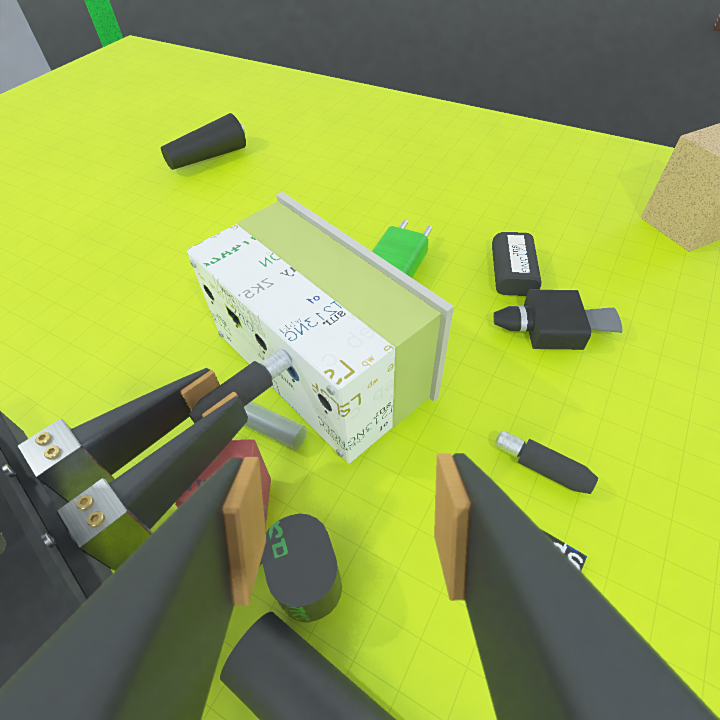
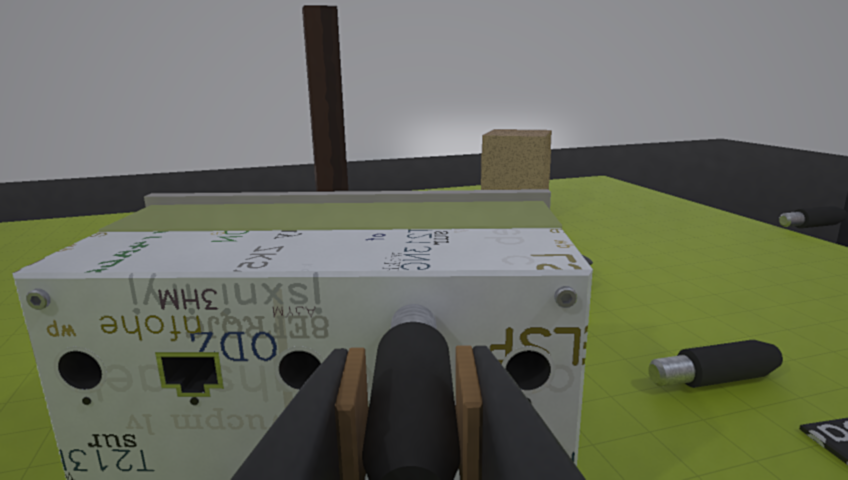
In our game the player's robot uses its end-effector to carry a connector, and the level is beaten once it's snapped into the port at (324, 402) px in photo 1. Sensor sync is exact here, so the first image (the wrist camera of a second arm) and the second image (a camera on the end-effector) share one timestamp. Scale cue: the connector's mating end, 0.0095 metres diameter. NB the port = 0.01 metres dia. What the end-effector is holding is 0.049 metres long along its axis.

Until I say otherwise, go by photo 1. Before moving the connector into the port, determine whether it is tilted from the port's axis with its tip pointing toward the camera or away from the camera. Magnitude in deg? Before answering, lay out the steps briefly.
If it were straight, the connector would be seen about 73° from end-on
It's seen about 72° from end-on
Its back end leans 73 - 72 = 1° toward the camera, so its tip points away from the camera
Answer: away, 1°
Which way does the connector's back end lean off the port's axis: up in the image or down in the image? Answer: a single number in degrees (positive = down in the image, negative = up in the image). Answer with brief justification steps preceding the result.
Tip at (287, 355)
30 mm back along its center line: (233, 394)
If it were straight, that would be at (232, 393)
The difference has a component of 2.3 px down in the image
At about 2.32 px/mm, that's 2.3 / 2.32 = 1.0 mm
Its back end leans asin(1.0 / 30) = 2° that way, so its tip points up in the image
Answer: 2
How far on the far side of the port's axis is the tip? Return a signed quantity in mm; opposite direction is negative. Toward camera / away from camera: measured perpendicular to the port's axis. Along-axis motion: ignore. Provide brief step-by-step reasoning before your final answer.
Photo 1: tip at (287, 355), port at (324, 402)
Photo 2: tip at (413, 321), port at (527, 370)
Let g be the gap along the axis, d the offset away from photo 1's camera, and s the offset downward in photo 1
s ≈ -27.2 mm
In photo 1 it looks 0.8 mm out along the axis: 0.96 g + 0.3 d + 0.02 s = 0.8
In photo 2 it looks -20.3 mm across the axis (right is positive): -0.76 d + 0.65 s = -20.3
Solving: g = 0.3 mm, d = 3.4 mm
Answer: 3.4
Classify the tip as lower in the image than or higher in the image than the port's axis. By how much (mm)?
higher, 27.2 mm
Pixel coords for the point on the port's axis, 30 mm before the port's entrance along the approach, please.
(271, 443)
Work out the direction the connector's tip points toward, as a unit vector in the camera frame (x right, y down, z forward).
[0.71, -0.57, 0.42]
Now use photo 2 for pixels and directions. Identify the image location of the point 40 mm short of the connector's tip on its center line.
(411, 445)
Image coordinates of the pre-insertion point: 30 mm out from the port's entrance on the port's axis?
(555, 466)
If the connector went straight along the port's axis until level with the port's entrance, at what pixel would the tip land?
(413, 321)
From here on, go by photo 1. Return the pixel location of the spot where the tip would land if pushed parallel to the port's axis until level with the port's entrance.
(287, 355)
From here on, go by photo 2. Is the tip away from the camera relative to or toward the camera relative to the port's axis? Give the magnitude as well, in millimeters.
toward, 14.5 mm
